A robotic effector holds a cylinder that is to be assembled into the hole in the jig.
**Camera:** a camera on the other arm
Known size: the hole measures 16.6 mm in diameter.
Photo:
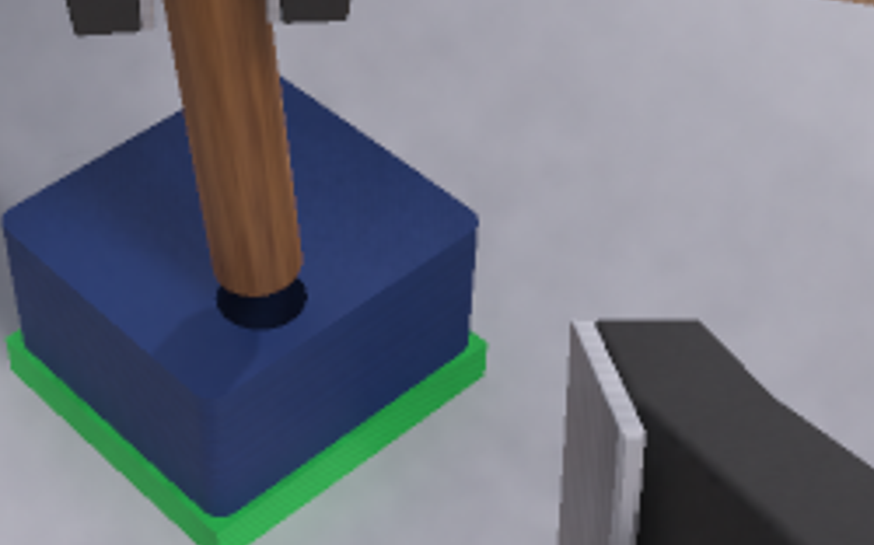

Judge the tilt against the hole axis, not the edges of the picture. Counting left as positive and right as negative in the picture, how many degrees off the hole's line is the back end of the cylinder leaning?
4°

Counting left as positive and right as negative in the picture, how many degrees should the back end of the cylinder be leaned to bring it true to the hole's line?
-4°

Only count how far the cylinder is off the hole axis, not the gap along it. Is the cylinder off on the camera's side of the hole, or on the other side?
the other side

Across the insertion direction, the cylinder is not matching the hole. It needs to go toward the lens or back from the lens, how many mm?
Toward the lens, 1.9 mm.

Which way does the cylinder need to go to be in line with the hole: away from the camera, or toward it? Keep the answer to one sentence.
It needs to go toward the camera.

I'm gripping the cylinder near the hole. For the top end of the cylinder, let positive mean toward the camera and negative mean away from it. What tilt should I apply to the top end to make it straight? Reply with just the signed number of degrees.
-5

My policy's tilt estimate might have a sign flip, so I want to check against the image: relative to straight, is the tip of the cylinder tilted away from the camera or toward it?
The tip is tilted away from the camera.

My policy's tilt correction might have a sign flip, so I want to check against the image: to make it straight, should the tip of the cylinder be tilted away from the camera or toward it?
The tip should be tilted toward the camera.
